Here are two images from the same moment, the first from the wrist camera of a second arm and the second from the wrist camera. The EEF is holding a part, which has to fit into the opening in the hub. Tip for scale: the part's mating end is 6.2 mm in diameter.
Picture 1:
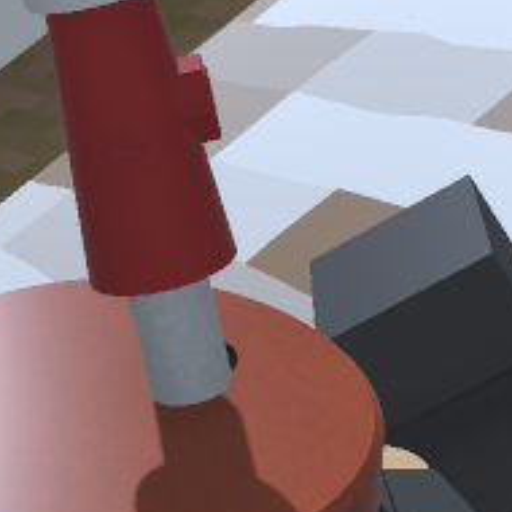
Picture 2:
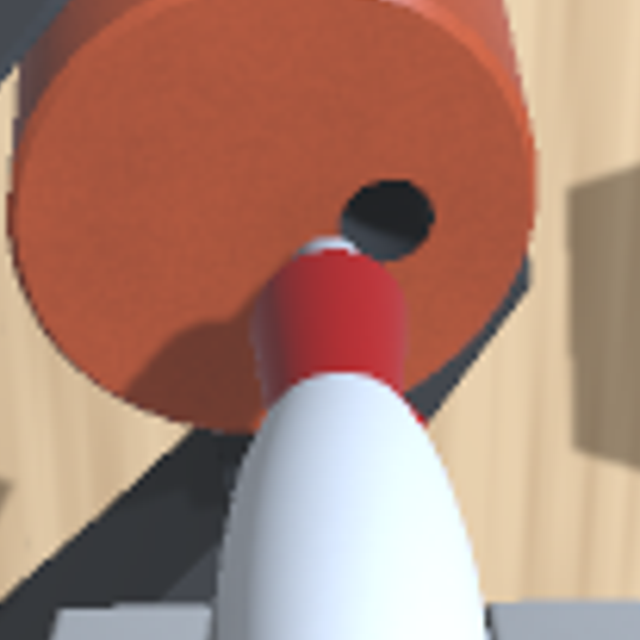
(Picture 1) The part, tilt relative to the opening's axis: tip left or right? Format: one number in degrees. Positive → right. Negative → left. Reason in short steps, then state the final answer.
Tip at [192, 387]
20 mm back along its center line: [132, 137]
If it were straight, that would be at [197, 147]
The difference has a component of 66.6 px left
At about 14.06 px/mm, that's 66.6 / 14.06 = 4.7 mm
Its rear end leans asin(4.7 / 20) = 14° that way, so its tip points right
Answer: 14
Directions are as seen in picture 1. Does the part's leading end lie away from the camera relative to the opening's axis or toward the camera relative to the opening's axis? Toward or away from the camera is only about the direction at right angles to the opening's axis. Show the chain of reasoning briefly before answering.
Picture 1: tip at [192, 387], opening at [192, 357]
Picture 2: tip at [326, 277], opening at [386, 221]
Let g be the gap along the axis, d the offset away from picture 1's camera, and s the offset to the right in picture 1
s ≈ 0.0 mm
In picture 1 it looks -2.3 mm out along the axis: 0.85 g + 0.53 d = -2.3
In picture 2 it looks -5.0 mm across the axis (right is positive): 0.85 d + 0.53 s = -5.0
Solving: g = 1.0 mm, d = -5.9 mm
Answer: toward
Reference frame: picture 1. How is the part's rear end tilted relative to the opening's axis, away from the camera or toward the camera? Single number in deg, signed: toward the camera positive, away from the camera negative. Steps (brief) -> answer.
If it were straight, the part would be seen about 57° from end-on
It's seen about 67° from end-on
Its rear end leans 67 - 57 = 10° away from the camera, so its tip points toward the camera
Answer: -10
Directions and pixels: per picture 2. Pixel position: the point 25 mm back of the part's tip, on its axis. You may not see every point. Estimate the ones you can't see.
[334, 412]
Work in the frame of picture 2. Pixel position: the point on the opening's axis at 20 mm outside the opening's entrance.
[407, 396]
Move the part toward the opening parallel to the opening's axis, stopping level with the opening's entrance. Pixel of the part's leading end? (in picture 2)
[325, 269]
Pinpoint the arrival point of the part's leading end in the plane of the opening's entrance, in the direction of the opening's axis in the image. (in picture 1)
[192, 398]
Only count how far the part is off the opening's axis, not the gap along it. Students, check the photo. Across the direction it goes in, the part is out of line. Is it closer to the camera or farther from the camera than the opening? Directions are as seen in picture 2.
Farther
